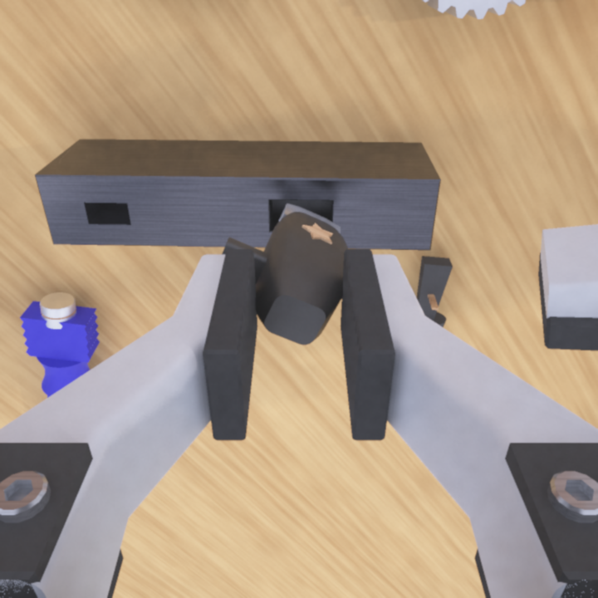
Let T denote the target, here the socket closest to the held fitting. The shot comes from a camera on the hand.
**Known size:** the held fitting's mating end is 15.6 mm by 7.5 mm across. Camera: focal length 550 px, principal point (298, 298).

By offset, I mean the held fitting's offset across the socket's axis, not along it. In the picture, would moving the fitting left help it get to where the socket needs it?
Yes
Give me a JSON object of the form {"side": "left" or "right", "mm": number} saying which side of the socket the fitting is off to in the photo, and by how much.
{"side": "right", "mm": 2.4}
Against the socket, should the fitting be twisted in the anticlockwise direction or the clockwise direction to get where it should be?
anticlockwise
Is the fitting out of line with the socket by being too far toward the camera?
Yes
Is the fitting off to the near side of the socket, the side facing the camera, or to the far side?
near
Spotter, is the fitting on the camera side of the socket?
Yes
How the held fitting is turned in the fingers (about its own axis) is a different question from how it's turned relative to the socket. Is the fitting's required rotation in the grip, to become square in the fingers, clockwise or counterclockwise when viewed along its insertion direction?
Counterclockwise
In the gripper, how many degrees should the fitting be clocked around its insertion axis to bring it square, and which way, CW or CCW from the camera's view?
24° CCW
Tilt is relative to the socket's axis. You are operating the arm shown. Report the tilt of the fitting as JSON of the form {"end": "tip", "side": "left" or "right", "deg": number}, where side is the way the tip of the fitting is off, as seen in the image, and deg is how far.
{"end": "tip", "side": "right", "deg": 2}
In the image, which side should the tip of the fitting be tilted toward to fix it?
Left
